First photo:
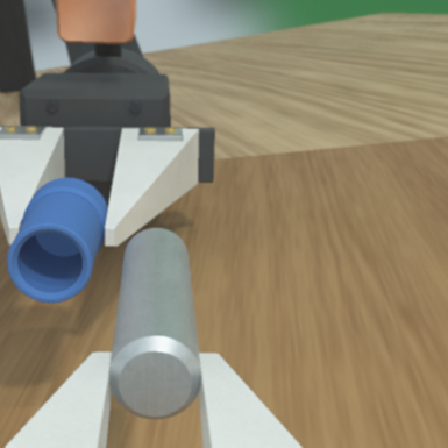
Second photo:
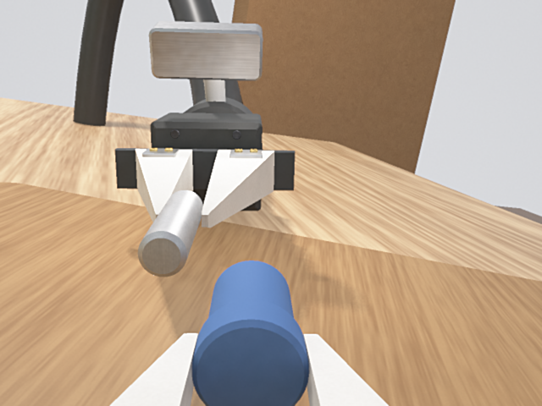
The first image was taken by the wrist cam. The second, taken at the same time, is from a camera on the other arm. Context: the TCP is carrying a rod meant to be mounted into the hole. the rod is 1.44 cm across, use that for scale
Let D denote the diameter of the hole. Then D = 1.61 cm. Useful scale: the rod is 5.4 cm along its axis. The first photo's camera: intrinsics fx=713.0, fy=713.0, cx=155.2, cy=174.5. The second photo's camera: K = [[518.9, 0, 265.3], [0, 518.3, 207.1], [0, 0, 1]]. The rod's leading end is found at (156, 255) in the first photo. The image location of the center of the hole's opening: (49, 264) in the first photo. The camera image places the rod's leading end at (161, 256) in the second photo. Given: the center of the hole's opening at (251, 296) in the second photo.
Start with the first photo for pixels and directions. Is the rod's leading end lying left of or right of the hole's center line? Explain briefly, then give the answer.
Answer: Tip at (156, 255), hole at (49, 264)
Gap along the axis ≈ 11.6 mm
Pushed straight in, it lands at (156, 238)
Its miss has a component of 99.3 px right
Scale that way ≈ 4.12 px/mm
Offset = 99.3 / 4.12 = 24.1 mm
Final answer: Right

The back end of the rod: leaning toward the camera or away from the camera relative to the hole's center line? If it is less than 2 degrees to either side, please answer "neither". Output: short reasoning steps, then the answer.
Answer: If it were straight, the rod would be seen about 21° from end-on
It's seen about 21° from end-on
Its back end leans 21 - 21 = 0°
Final answer: neither

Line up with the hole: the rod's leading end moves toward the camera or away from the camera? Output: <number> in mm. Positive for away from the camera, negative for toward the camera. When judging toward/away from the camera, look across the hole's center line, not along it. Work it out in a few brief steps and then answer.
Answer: The first photo: tip at (156, 255), hole at (49, 264)
The second photo: tip at (161, 256), hole at (251, 296)
Let g be the gap along the axis, d the offset away from the first photo's camera, and s the offset to the right in the first photo
s ≈ 24.1 mm
In the first photo it looks -10.1 mm out along the axis: 0.4 g + 0.9 d - 0.16 s = -10.1
In the second photo it looks 11.2 mm out along the axis: 0.41 g - 0.89 d - 0.19 s = 11.2
Solving: g = 11.9 mm, d = -12.2 mm
Final answer: 12.2
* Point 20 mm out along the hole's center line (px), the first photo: (35, 299)
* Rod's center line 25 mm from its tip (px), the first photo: (155, 302)
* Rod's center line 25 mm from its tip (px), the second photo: (174, 229)
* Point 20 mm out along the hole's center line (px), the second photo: (251, 268)
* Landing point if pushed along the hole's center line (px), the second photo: (154, 271)
